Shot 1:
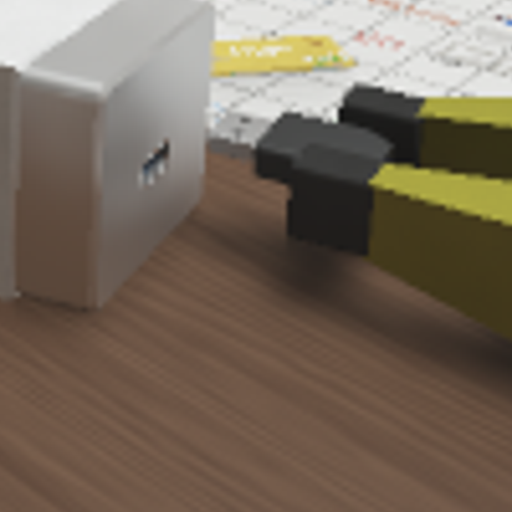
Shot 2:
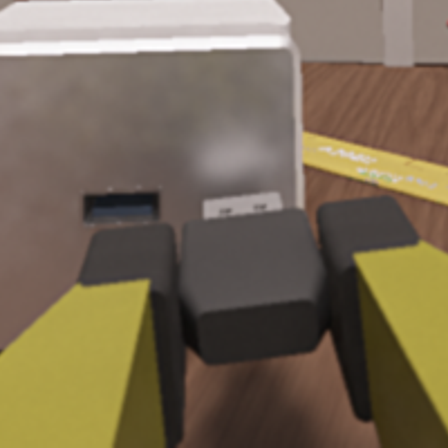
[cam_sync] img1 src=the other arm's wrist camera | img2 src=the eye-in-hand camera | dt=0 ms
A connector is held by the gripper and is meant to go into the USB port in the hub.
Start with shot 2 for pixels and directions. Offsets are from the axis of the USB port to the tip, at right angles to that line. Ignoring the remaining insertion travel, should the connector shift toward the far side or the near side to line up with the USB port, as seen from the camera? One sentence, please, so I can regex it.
It should shift toward the far side.

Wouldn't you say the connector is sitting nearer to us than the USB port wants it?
Yes

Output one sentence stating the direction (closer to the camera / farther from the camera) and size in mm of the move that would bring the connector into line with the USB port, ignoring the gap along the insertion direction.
Move it 1.6 mm farther from the camera.

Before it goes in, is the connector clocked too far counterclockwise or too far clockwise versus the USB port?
counterclockwise

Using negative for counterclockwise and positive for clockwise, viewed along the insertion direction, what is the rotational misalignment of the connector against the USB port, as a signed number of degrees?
-5°

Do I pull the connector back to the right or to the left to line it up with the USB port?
left

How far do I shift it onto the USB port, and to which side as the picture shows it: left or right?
19.3 mm to the left
